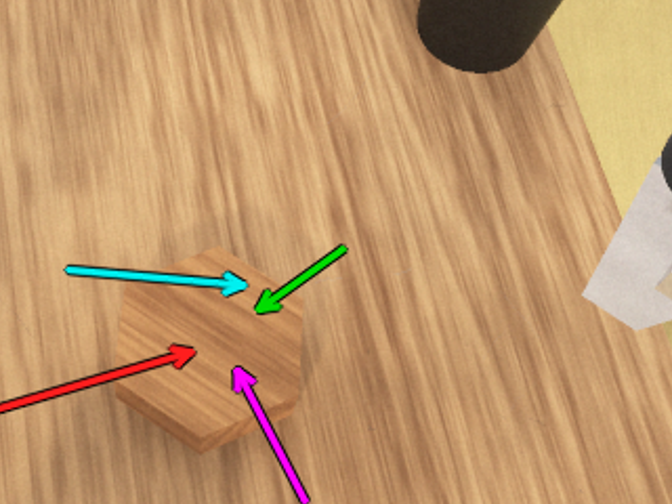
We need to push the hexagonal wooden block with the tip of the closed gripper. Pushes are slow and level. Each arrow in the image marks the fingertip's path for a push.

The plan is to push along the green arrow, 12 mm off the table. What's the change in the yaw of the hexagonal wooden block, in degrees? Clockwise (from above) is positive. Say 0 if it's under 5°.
0
